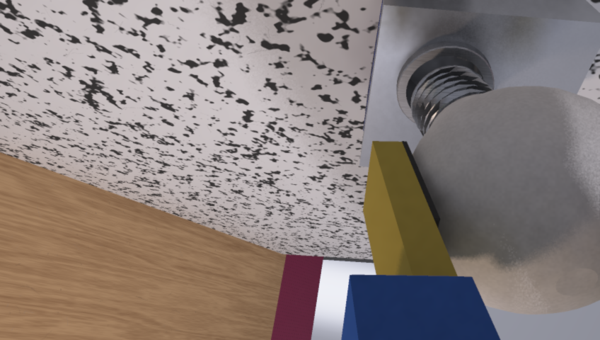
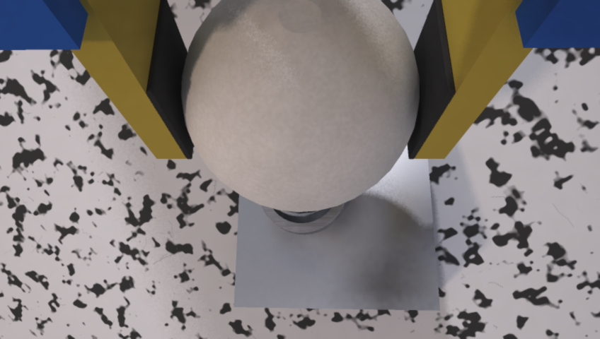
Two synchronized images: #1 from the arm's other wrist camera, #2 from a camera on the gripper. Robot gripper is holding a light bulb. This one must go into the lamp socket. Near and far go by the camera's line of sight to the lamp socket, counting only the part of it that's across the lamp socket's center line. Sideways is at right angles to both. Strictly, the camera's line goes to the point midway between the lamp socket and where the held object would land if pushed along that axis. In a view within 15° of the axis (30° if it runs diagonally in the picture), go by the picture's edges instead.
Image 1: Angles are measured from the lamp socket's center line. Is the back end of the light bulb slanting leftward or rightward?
It slants rightward.
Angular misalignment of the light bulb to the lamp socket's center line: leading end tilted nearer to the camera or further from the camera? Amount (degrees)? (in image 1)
further, 1°
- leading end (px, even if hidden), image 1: [446, 98]
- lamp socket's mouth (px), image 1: [444, 91]
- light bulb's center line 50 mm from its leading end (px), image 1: [504, 180]
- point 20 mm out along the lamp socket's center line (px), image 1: [449, 120]
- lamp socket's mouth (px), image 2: [302, 187]
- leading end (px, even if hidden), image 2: [299, 182]
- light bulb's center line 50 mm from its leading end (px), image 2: [300, 112]
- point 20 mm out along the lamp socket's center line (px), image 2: [291, 172]
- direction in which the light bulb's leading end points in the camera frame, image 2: [0.01, 0.37, 0.93]
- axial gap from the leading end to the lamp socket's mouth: 6 mm
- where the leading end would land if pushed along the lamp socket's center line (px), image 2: [302, 187]
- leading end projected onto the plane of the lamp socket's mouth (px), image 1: [444, 90]
